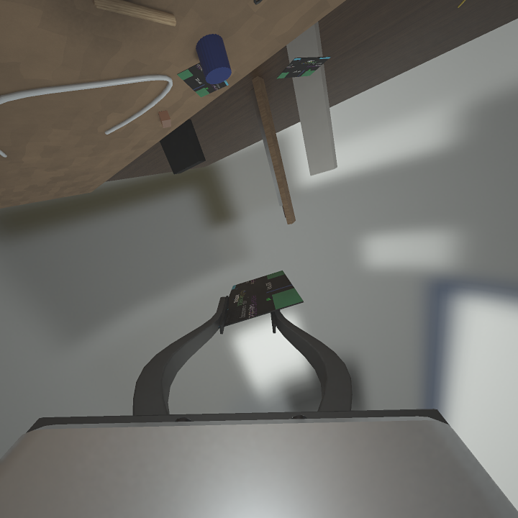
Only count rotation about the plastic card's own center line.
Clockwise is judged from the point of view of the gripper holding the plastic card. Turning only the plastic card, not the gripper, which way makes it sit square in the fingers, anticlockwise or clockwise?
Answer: clockwise
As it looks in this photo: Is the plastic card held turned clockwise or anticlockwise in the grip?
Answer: anticlockwise
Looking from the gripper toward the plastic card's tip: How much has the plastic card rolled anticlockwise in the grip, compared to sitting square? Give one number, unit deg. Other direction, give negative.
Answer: 17
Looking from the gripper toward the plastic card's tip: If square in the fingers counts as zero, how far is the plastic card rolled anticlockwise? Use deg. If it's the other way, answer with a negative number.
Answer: 17
